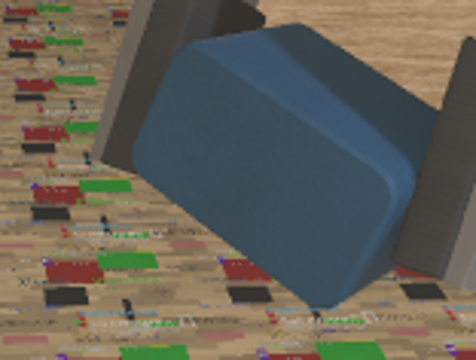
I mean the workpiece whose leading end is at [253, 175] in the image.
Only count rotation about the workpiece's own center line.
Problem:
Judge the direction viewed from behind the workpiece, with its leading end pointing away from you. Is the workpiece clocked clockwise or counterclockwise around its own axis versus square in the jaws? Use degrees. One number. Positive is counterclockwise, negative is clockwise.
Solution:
+18
